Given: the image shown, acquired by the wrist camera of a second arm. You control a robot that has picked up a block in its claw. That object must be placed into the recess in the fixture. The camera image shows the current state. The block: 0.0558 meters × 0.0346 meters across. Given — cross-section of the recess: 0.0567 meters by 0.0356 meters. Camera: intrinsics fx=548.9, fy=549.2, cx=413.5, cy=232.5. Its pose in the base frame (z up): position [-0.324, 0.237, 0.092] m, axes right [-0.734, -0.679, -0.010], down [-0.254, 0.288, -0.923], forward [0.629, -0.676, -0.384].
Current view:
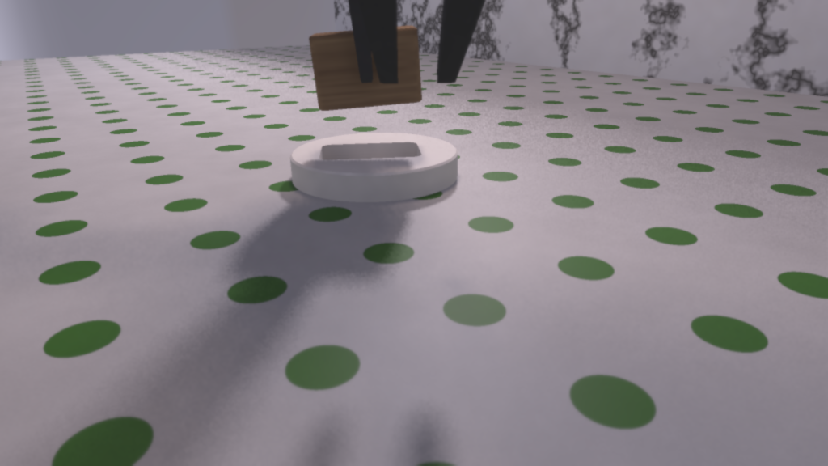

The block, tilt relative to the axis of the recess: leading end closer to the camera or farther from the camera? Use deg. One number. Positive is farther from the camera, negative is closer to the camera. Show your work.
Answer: If it were straight, the block would be seen about 81° from end-on
It's seen about 81° from end-on
Its upper end leans 81 - 81 = 0°
Answer: 0

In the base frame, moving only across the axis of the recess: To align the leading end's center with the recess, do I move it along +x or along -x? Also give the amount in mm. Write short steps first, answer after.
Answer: Move right ≈ -1.4 mm, along [-0.68, -0.74, 0.00]
Move farther from the camera ≈ -1.1 mm, along [0.74, -0.68, 0.00]
x: -1.4 × -0.68 + -1.1 × 0.74 = 0.1 mm
Answer: 0.1 mm +x

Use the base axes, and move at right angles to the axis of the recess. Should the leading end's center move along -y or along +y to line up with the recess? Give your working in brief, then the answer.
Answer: Move right ≈ -1.4 mm, along [-0.68, -0.74, 0.00]
Move farther from the camera ≈ -1.1 mm, along [0.74, -0.68, 0.00]
y: -1.4 × -0.74 + -1.1 × -0.68 = 1.8 mm
Answer: +y

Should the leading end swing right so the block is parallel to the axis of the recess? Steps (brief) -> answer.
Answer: Leading end at (370, 101)
10 mm back along its center line: (368, 83)
If it were straight, that would be at (370, 83)
The difference has a component of 1.2 px left
At about 1.82 px/mm, that's 1.2 / 1.82 = 0.7 mm
Its upper end leans asin(0.7 / 10) = 4° that way, so its leading end points right
Answer: No

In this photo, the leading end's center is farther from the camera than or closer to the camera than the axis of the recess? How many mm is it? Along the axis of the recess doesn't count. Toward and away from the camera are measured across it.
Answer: Unclear from this view: probably between 5.0 mm closer and 5.0 mm farther. I'd look again from closer, or from another side.

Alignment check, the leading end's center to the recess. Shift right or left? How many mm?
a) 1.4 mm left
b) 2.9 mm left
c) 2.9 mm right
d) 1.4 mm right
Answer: a

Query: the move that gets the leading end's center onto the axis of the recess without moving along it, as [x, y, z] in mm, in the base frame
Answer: [0.1, 1.8, 0.0]

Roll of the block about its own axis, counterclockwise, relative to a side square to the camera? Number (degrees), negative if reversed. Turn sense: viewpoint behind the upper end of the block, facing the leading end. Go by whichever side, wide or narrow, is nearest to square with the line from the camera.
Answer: -1

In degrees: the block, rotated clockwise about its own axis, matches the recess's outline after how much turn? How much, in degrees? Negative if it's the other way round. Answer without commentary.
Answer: -1

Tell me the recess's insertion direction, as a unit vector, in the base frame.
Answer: [0.00, 0.00, -1.00]

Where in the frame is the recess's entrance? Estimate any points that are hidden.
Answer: (370, 150)

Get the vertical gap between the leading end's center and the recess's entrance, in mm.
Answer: 27.4

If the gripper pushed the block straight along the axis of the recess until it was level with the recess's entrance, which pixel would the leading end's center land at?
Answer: (372, 149)

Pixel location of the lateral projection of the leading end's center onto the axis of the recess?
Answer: (368, 102)

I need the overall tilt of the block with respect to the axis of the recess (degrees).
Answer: 4

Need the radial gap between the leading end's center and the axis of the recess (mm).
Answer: 1.8
